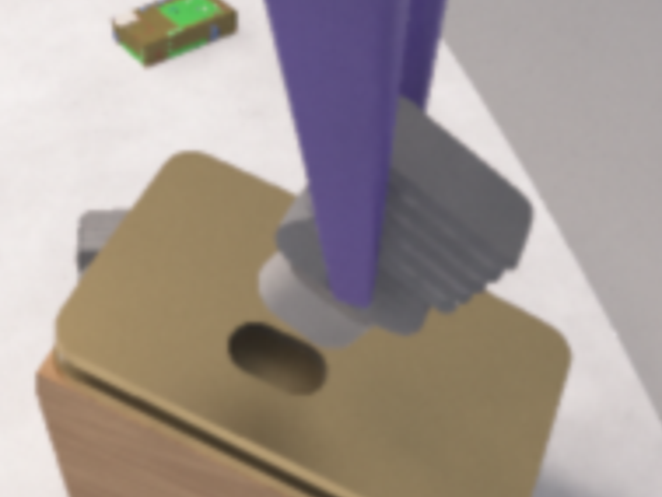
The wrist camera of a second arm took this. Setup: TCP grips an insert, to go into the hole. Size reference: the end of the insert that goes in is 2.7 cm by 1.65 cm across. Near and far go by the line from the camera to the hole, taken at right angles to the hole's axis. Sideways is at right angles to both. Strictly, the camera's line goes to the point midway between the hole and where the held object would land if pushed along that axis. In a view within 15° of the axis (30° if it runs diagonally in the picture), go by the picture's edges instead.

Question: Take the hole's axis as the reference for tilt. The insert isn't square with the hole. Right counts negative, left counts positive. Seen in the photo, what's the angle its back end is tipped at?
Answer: -15°
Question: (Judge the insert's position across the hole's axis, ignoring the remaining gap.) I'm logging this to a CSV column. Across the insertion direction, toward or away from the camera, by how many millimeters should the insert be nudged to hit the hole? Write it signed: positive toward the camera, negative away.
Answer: -2.9
